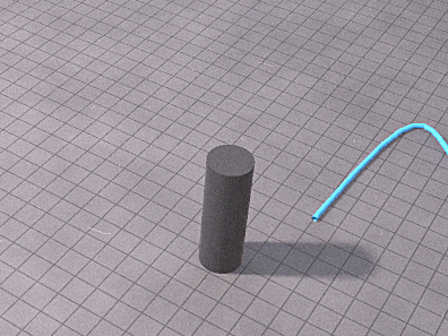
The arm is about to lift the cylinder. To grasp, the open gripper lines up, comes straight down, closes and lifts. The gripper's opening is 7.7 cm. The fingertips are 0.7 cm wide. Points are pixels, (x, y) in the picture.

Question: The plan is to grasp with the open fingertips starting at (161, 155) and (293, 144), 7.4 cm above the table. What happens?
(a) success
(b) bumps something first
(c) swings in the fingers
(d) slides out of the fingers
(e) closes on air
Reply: d
